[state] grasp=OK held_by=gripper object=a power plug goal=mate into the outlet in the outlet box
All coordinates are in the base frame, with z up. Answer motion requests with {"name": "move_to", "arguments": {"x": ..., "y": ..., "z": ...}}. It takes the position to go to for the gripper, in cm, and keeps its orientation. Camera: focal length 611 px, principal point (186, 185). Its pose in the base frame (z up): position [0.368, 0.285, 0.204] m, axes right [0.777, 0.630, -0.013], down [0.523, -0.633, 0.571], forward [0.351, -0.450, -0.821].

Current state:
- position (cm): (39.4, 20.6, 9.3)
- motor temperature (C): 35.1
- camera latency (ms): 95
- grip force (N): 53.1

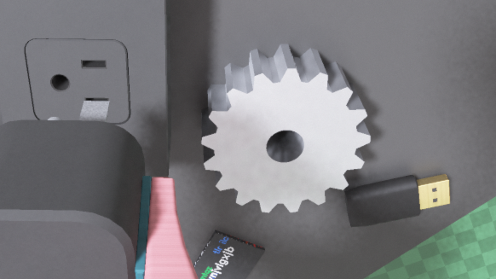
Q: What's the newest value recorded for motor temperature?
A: 35.1 C

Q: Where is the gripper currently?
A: (39.4, 20.6, 9.3)

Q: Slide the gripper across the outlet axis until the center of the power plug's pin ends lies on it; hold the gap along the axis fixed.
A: {"name": "move_to", "arguments": {"x": 39.3, "y": 19.6, "z": 9.3}}

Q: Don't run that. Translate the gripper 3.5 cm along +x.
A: {"name": "move_to", "arguments": {"x": 42.9, "y": 20.6, "z": 9.3}}
